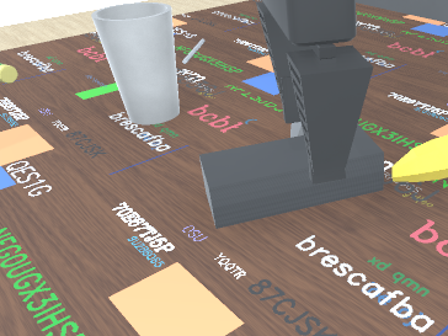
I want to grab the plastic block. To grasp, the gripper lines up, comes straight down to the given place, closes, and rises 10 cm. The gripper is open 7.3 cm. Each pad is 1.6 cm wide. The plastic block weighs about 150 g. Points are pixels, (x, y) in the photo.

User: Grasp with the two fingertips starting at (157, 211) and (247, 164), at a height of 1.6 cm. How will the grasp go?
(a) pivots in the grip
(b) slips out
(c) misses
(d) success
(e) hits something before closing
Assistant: e
